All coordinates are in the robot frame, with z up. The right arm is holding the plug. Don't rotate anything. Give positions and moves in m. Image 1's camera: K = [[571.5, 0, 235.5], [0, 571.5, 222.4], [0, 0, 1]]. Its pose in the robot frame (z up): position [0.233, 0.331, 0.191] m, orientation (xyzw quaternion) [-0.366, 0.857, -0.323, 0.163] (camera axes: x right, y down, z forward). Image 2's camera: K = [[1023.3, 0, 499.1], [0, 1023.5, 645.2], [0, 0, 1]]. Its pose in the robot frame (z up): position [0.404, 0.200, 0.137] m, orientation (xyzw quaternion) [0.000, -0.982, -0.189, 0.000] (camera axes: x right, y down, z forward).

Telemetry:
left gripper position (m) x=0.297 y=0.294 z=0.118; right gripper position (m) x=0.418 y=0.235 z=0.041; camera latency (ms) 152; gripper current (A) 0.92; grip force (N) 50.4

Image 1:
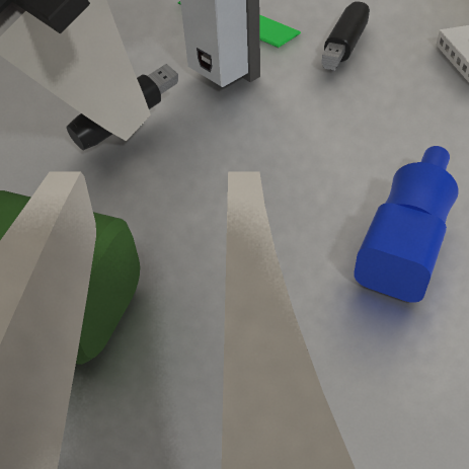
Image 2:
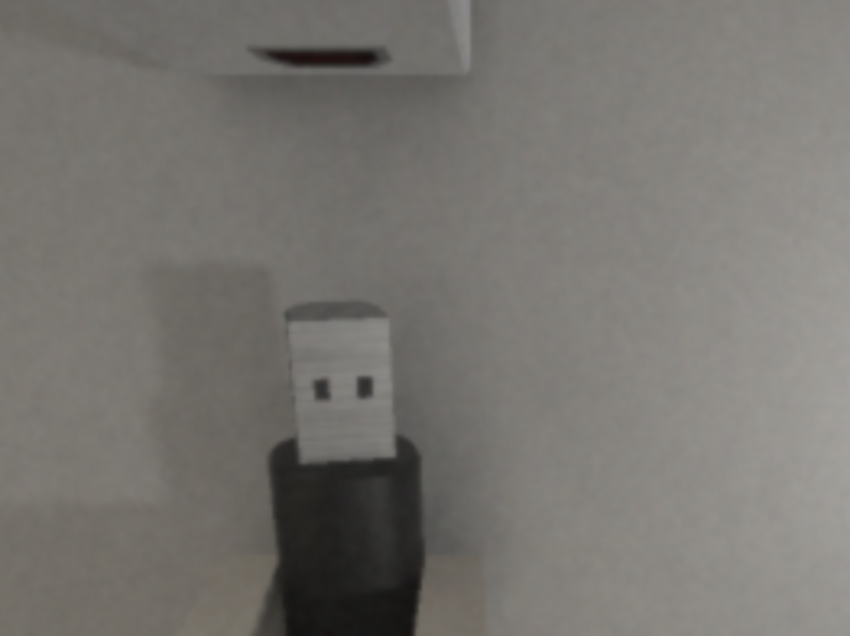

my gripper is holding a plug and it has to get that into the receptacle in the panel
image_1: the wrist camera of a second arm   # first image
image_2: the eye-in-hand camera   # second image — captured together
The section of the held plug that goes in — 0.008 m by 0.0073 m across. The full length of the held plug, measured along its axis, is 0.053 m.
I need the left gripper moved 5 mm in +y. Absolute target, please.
x=0.297 y=0.299 z=0.118
